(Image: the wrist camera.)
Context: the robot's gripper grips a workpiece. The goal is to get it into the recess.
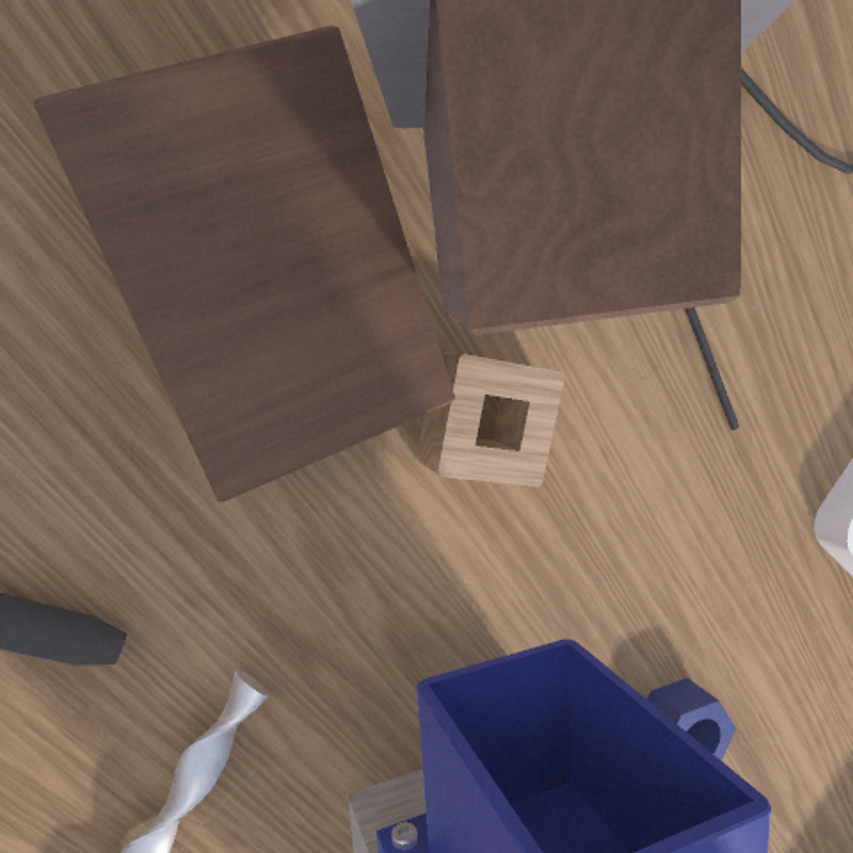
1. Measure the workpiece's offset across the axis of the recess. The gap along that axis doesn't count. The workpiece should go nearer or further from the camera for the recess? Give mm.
Nearer, 1.5 mm.
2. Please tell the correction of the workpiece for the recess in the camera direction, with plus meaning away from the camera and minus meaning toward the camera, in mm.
-1.5 mm
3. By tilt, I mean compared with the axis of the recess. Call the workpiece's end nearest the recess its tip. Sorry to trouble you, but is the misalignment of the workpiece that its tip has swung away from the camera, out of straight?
Yes
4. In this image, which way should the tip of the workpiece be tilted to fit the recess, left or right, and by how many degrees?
Left, 3 degrees
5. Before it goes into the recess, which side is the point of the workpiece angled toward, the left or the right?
It's angled toward the right.
